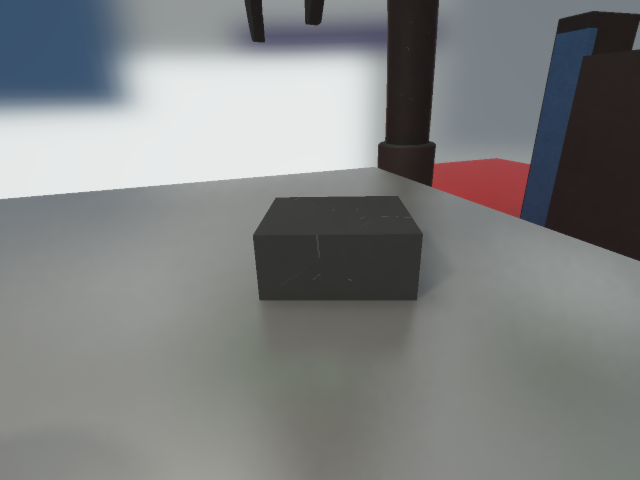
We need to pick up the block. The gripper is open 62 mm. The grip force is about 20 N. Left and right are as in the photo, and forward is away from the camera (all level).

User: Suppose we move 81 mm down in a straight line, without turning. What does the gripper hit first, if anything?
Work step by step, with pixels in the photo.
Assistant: Path of the gripper's tip: (282, 34) to (290, 169)
Height above the table: 123 mm to 42 mm
Nothing is in the way.
Answer: Nothing
